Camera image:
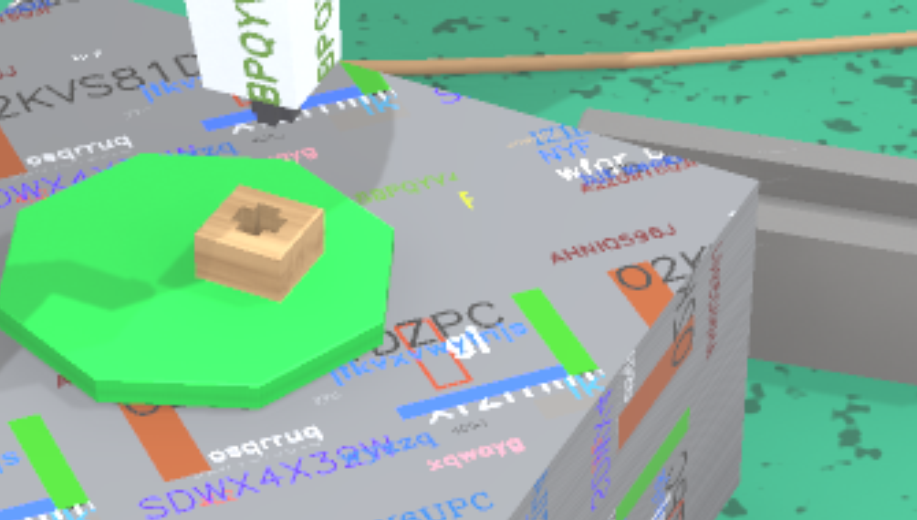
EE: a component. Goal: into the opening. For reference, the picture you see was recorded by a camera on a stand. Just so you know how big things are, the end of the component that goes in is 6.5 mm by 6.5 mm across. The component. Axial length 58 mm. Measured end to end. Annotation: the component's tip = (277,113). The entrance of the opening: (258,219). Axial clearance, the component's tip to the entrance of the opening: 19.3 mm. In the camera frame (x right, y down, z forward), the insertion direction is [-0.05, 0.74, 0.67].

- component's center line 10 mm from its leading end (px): (270,53)
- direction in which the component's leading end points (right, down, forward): [0.01, 0.73, 0.69]
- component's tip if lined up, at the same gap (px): (255,107)
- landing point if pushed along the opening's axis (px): (280,225)
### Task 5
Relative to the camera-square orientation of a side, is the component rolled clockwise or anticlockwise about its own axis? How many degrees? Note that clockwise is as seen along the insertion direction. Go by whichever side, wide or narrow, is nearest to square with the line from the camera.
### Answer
31 degrees clockwise
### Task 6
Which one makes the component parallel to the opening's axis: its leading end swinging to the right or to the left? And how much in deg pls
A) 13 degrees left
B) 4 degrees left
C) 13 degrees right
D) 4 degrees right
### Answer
B
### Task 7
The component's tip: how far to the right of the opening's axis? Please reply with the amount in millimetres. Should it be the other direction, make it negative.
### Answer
+3
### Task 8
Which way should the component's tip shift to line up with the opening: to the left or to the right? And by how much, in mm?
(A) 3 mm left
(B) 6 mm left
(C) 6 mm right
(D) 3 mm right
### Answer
A
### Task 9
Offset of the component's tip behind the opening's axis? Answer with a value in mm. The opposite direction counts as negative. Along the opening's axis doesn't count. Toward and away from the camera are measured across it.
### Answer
-2
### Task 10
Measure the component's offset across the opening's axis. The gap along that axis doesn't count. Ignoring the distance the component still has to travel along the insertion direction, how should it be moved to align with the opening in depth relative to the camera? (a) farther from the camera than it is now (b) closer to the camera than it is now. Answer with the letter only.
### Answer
a
